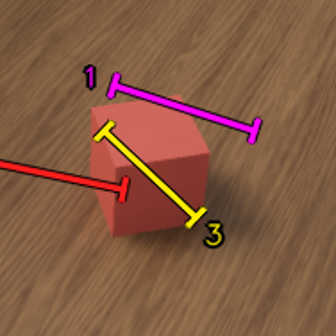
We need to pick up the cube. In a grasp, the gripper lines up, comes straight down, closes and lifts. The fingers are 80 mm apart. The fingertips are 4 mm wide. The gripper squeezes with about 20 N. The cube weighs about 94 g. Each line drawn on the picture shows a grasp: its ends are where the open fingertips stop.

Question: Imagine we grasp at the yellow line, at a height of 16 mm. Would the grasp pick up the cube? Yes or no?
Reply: Yes
